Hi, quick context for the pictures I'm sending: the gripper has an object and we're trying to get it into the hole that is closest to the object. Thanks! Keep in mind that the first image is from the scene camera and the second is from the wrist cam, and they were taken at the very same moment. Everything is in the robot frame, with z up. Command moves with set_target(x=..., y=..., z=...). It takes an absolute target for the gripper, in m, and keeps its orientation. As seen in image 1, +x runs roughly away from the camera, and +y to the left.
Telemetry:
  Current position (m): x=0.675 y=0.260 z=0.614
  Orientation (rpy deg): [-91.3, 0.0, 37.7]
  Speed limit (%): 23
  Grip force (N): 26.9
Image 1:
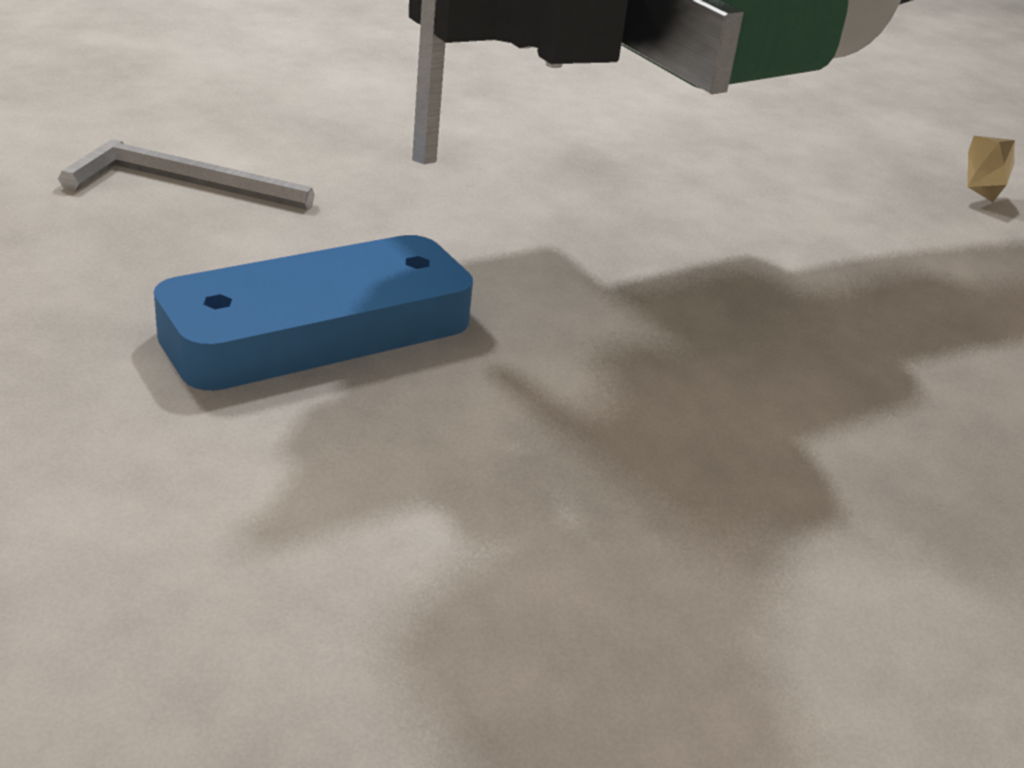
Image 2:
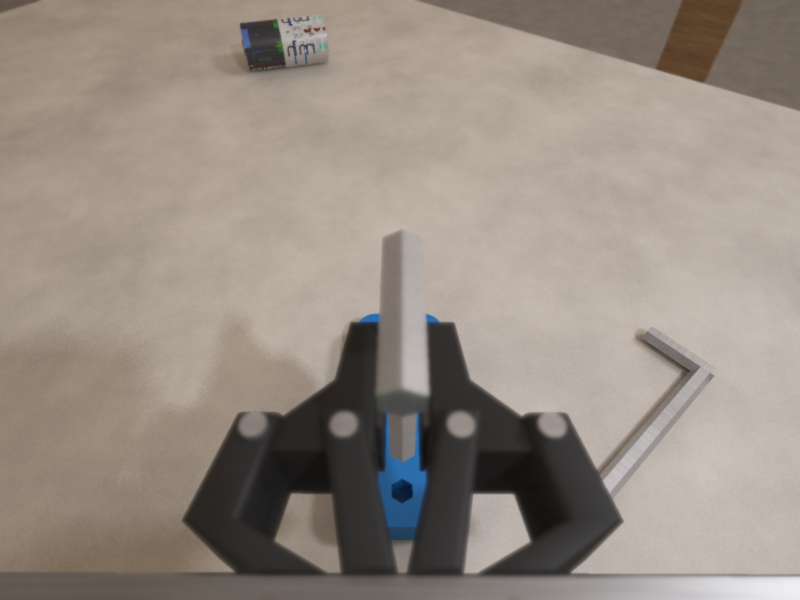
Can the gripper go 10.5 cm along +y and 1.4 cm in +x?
set_target(x=0.689, y=0.365, z=0.614)
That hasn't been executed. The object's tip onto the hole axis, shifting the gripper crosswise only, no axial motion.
set_target(x=0.675, y=0.260, z=0.614)
